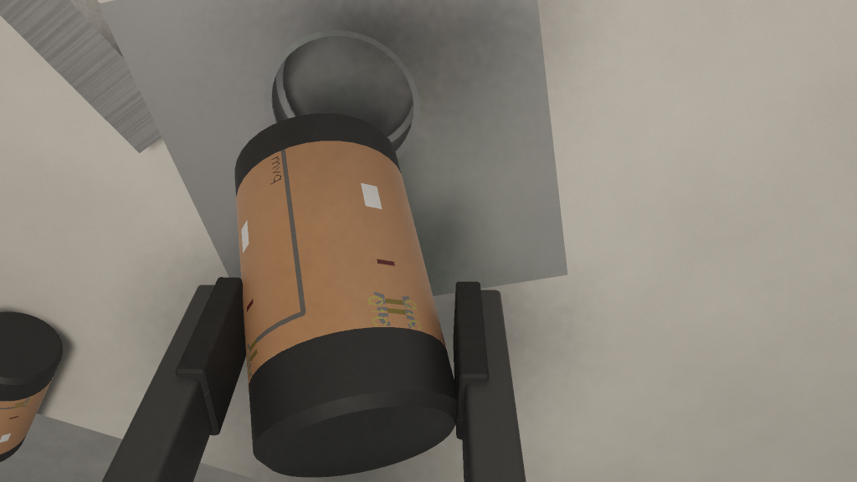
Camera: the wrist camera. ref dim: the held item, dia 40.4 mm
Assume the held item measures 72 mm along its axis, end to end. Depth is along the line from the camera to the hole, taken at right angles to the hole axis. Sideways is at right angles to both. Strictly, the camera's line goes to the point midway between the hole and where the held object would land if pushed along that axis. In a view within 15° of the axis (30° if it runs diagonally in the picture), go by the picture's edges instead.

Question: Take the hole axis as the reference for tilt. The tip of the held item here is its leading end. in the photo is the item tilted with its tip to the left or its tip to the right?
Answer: left
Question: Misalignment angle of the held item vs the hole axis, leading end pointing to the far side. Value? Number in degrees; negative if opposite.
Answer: -16
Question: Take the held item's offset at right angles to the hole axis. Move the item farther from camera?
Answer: Yes
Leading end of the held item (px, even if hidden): [317, 166]
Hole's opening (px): [342, 108]
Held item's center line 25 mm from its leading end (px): [330, 247]
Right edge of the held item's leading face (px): [384, 171]
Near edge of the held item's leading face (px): [340, 115]
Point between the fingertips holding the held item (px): [351, 310]
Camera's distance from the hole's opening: 21.3 cm
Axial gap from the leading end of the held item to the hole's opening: 49.8 mm
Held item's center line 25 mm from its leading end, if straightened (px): [300, 219]
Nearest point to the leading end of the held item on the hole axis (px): [319, 183]
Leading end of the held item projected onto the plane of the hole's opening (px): [341, 93]
